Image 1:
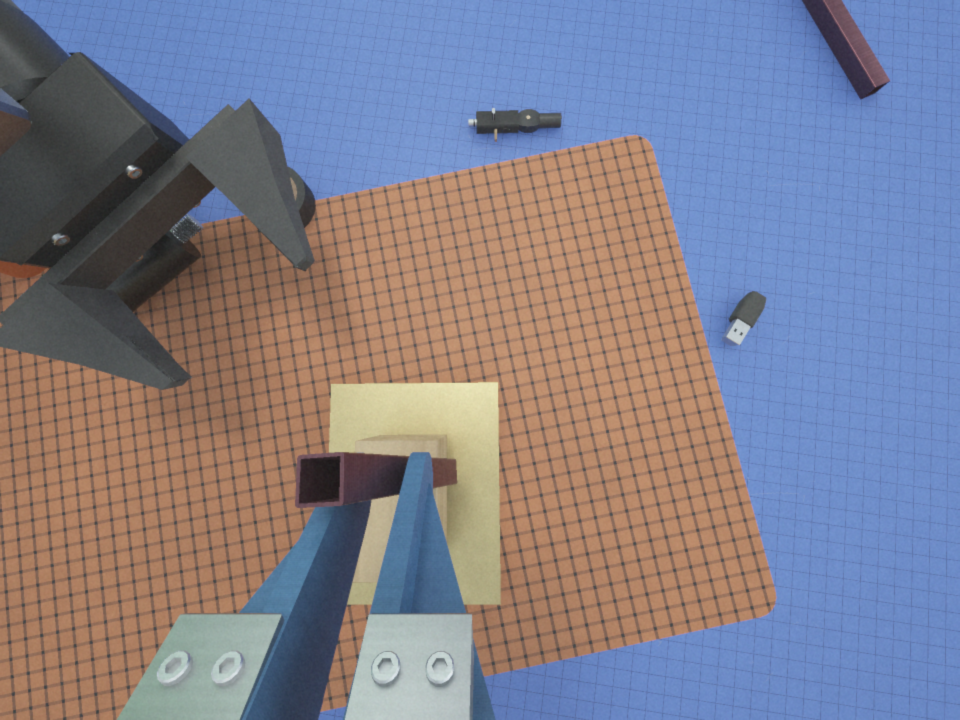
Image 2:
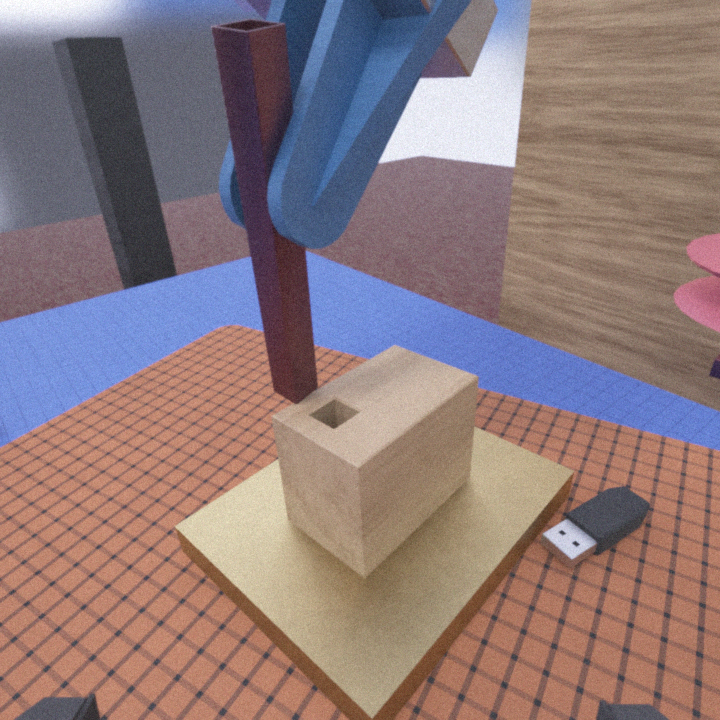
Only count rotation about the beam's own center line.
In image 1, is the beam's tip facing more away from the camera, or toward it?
Away

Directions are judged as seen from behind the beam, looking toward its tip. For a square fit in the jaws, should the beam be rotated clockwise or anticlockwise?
Clockwise
